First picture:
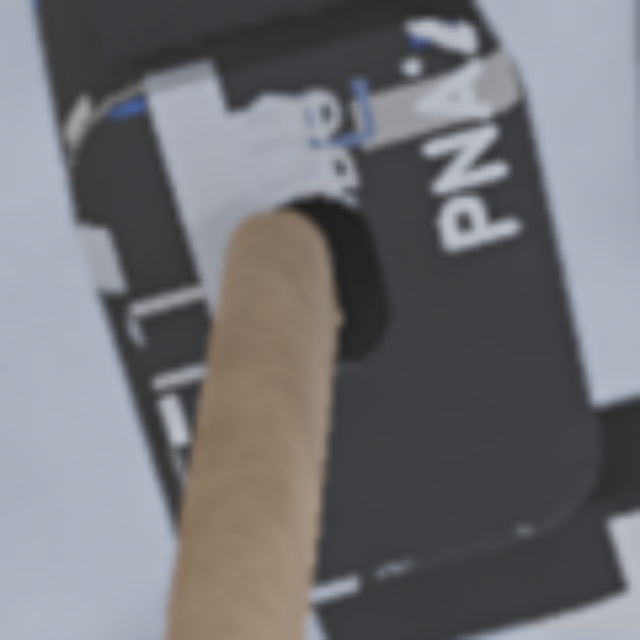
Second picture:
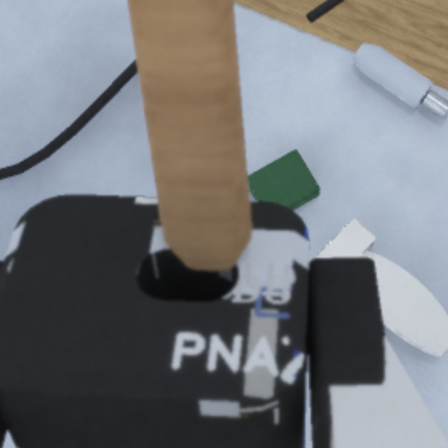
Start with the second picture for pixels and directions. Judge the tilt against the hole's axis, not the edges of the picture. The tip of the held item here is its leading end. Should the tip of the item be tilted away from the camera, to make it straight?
Yes
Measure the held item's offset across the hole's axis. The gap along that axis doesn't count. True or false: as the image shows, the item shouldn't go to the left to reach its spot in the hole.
False
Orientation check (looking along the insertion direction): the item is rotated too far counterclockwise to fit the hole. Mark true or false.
False
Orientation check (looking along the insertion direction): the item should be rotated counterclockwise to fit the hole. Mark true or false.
True
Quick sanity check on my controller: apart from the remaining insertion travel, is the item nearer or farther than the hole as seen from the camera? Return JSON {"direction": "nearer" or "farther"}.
{"direction": "farther"}
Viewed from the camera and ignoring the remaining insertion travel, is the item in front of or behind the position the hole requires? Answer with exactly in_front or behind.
behind
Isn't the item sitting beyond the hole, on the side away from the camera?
Yes
